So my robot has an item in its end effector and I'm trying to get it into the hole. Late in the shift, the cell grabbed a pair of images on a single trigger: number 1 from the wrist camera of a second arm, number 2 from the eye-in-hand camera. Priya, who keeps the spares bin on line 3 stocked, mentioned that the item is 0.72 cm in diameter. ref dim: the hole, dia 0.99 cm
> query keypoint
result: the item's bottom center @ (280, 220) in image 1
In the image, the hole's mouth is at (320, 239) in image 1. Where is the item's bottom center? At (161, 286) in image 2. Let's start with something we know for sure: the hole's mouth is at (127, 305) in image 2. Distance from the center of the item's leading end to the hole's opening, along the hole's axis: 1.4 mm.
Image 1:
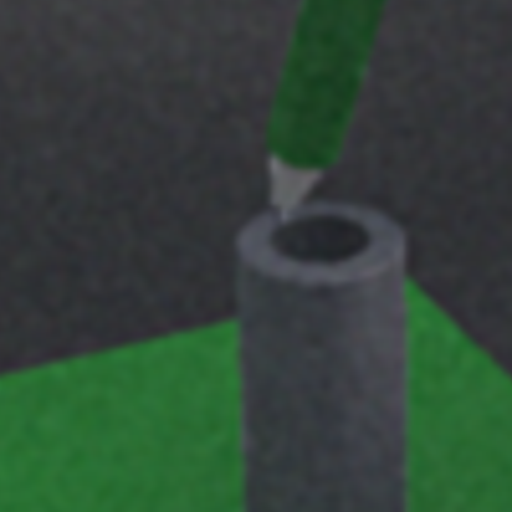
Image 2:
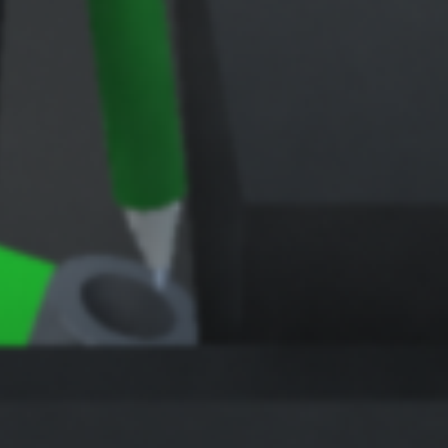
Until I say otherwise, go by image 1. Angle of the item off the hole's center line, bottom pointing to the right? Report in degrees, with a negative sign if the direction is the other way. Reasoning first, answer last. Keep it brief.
Bottom at (280, 220)
20 mm back along its center line: (322, 76)
If it were straight, that would be at (275, 30)
The difference has a component of 45.6 px to the right
At about 10.83 px/mm, that's 45.6 / 10.83 = 4.2 mm
Its top leans asin(4.2 / 20) = 12° that way, so its bottom points to the left
Answer: -12
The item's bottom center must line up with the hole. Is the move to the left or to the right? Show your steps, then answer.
Bottom at (280, 220), hole at (320, 239)
Gap along the axis ≈ 1.4 mm
Pushed straight in, it lands at (280, 233)
Its miss has a component of 39.4 px to the left
Scale that way ≈ 10.37 px/mm
Offset = 39.4 / 10.37 = 3.8 mm
Answer: right
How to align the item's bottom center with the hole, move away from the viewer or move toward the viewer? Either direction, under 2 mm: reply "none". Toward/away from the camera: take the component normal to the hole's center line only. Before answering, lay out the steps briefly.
Image 1: bottom at (280, 220), hole at (320, 239)
Image 2: bottom at (161, 286), hole at (127, 305)
Let g be the gap along the axis, d the offset away from image 1's camera, and s the offset to the right in image 1
s ≈ -3.8 mm
In image 1 it looks 1.9 mm out along the axis: 0.88 g + 0.47 d = 1.9
In image 2 it looks 2.5 mm across the axis (right is positive): 0.95 d - 0.3 s = 2.5
Solving: g = 1.4 mm, d = 1.4 mm
Answer: none
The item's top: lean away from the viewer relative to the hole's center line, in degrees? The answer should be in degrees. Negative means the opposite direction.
-21
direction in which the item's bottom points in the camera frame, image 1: [-0.21, 0.67, 0.71]
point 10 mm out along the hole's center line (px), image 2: (158, 221)
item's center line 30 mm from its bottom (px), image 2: (127, 18)
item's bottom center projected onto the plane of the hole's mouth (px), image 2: (157, 298)
